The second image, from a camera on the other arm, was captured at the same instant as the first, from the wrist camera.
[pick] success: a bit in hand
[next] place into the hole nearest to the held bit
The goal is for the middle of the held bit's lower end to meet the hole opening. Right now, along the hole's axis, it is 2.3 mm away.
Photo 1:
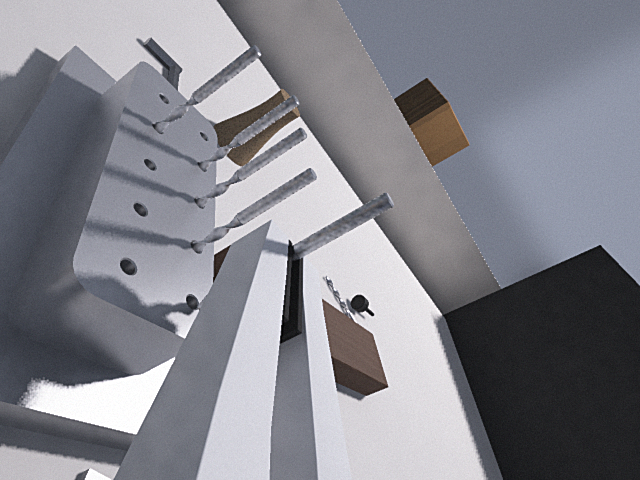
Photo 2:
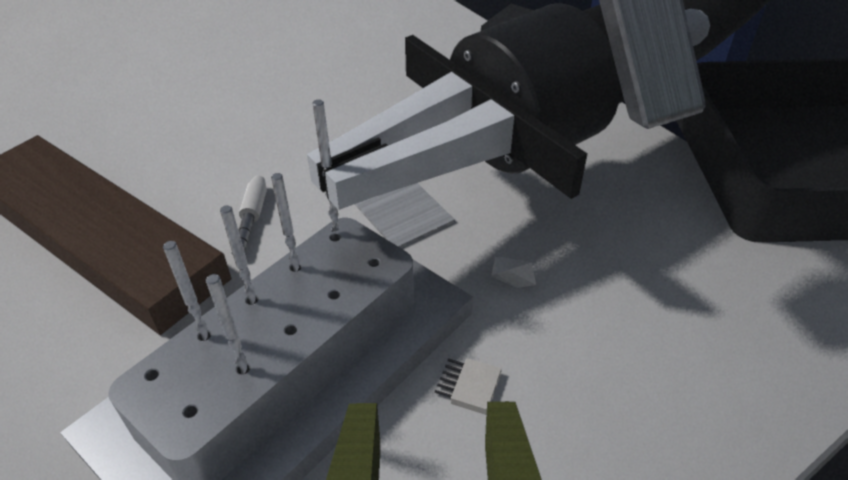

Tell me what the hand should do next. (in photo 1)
Move the bit 2.4 mm up in the image. Then slide it straight in.
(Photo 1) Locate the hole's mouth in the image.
[192, 302]
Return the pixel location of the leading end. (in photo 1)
[201, 305]
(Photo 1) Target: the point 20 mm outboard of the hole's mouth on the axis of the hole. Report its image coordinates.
[240, 274]
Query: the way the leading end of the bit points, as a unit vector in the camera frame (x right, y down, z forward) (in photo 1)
[-0.83, 0.47, 0.31]
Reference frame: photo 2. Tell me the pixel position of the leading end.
[335, 229]
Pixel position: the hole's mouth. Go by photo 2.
[335, 237]
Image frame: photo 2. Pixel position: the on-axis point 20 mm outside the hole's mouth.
[330, 204]
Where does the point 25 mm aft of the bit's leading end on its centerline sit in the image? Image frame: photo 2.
[329, 188]
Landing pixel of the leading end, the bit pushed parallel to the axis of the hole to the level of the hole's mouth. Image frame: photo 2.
[335, 233]
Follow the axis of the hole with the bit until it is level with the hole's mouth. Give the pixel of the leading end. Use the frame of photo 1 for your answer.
[195, 308]
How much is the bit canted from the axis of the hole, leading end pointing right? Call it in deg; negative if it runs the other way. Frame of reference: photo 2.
0
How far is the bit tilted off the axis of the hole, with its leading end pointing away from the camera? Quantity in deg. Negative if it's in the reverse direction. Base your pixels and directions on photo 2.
0
